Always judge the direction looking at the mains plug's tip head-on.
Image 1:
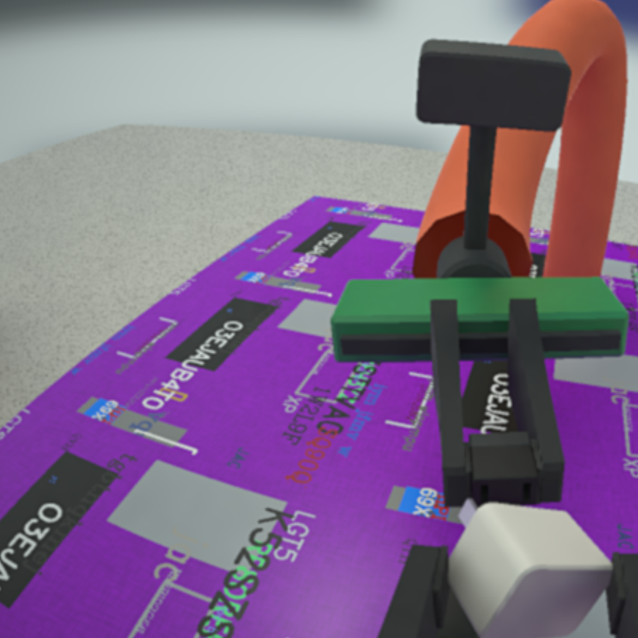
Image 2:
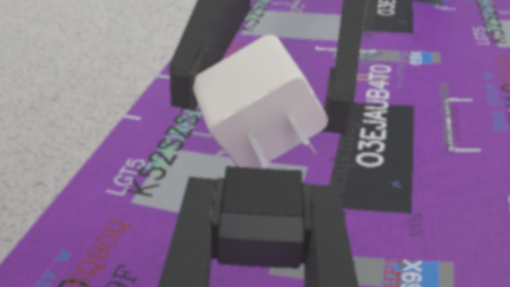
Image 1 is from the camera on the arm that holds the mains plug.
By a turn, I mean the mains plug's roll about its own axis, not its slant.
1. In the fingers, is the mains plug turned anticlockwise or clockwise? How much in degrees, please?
Anticlockwise, 28.8°
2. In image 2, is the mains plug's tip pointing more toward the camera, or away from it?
Toward
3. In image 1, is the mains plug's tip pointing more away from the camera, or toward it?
Away
